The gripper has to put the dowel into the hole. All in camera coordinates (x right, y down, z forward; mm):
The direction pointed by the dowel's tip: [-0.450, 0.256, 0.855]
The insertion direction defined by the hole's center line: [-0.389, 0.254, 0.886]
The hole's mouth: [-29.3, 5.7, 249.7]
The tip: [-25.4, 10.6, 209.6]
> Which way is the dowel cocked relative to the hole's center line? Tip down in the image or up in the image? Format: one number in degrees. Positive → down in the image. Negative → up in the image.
0.6
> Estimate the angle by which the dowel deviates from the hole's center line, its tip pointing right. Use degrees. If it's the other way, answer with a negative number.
-3.9
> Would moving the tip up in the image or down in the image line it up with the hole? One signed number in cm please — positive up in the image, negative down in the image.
1.57
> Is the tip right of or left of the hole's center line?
Left
